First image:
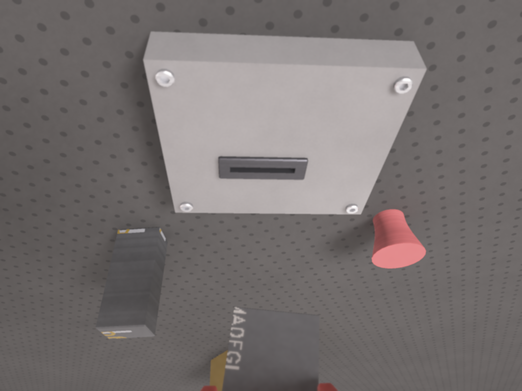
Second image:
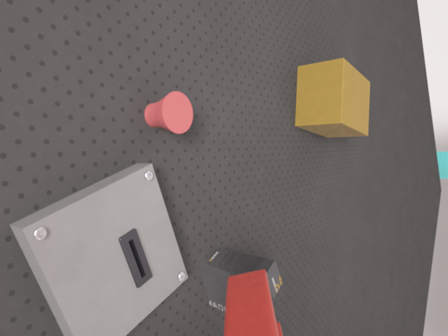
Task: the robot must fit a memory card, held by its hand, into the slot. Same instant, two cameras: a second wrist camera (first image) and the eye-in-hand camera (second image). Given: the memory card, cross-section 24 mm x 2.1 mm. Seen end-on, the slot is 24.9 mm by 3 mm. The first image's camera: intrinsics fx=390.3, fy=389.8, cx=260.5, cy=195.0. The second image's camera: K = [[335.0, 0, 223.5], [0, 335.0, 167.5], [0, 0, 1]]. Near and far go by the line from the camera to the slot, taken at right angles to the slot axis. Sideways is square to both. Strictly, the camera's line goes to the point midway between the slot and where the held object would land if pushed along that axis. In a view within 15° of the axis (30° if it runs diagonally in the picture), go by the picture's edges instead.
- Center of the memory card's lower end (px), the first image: (276, 312)
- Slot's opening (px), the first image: (262, 170)
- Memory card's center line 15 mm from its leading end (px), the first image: (272, 367)
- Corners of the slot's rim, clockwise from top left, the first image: (229, 167), (295, 168), (294, 173), (229, 172)
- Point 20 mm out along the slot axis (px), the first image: (264, 213)
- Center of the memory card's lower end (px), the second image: (205, 283)
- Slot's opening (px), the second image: (137, 258)
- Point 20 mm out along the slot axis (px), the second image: (160, 265)
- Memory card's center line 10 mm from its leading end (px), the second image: (223, 291)
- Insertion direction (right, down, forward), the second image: [-0.78, -0.02, 0.63]
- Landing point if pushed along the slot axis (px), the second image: (130, 259)
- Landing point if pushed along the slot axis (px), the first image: (268, 163)
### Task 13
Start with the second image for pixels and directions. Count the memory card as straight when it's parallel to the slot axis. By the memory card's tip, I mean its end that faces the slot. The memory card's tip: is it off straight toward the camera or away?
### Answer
Toward, by 6°.
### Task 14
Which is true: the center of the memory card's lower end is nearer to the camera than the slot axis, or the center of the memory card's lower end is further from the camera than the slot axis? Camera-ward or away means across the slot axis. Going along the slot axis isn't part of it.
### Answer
Nearer
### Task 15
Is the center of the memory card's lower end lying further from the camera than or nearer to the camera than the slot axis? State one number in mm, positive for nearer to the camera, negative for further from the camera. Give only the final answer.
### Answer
4
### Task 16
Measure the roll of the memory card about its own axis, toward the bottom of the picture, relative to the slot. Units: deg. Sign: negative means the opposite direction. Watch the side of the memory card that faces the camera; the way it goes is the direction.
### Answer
3
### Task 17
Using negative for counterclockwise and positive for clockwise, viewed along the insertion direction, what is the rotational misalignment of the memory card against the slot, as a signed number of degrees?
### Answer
-3°
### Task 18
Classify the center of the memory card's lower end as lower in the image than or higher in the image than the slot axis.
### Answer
Lower
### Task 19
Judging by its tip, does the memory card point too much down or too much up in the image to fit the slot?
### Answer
up
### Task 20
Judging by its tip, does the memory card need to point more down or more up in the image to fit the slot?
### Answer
down
